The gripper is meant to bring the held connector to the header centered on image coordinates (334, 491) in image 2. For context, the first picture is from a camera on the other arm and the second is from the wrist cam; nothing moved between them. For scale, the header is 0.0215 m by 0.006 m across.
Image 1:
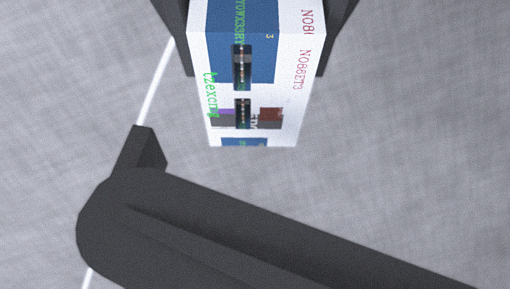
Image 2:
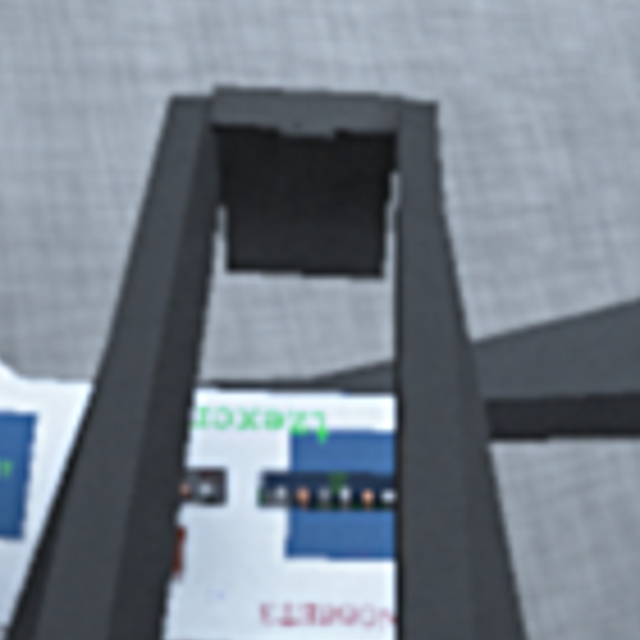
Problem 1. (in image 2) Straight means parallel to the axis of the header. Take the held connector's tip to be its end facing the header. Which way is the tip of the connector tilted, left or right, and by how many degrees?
Left, 2 degrees
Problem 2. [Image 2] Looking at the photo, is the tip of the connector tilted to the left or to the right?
To the left.
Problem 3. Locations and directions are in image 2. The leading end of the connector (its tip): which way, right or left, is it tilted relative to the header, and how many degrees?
Left, 2°
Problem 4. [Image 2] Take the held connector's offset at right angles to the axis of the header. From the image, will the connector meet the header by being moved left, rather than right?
No
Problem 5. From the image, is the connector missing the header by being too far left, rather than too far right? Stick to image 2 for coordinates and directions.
Yes
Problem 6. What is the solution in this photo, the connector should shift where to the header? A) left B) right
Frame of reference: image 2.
B
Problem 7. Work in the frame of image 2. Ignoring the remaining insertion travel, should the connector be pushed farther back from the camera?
No.
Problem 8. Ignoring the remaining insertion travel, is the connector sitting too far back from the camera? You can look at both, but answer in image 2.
Yes.
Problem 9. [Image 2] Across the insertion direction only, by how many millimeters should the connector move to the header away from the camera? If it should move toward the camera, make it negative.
-25 mm
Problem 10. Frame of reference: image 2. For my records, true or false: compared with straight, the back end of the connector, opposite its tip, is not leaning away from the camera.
False
